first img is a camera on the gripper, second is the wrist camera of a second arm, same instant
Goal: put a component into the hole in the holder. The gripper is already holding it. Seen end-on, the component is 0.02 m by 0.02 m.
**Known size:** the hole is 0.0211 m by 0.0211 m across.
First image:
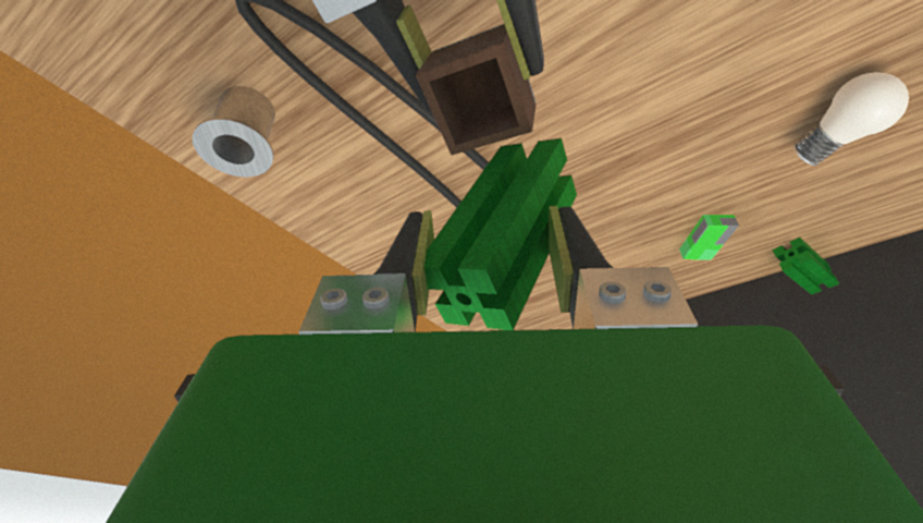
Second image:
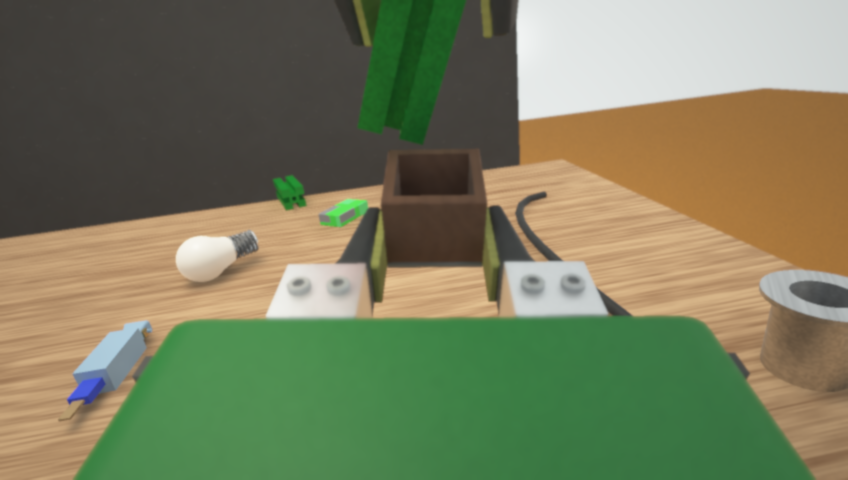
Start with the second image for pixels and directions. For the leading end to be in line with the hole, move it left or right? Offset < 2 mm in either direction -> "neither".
Right
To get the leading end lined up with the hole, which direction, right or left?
Right
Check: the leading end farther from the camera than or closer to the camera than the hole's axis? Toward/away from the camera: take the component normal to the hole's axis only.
Farther
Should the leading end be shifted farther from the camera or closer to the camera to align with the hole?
Closer
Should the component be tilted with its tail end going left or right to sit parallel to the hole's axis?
Left
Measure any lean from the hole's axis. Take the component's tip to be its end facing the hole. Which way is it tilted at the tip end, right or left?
left
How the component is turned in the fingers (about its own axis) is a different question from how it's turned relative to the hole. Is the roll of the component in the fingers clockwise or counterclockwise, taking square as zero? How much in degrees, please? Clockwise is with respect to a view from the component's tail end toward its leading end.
Counterclockwise, 19°
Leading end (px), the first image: (538, 170)
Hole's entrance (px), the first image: (474, 104)
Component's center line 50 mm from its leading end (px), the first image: (473, 282)
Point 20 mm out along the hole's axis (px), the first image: (463, 133)
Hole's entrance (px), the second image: (433, 173)
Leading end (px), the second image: (393, 122)
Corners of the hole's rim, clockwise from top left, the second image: (397, 154), (469, 153), (474, 195), (393, 196)
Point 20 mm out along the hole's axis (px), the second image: (432, 104)
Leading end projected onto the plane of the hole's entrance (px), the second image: (394, 131)
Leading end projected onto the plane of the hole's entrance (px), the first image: (539, 165)
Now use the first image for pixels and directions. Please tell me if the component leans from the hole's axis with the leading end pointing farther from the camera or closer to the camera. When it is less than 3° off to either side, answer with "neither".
Closer
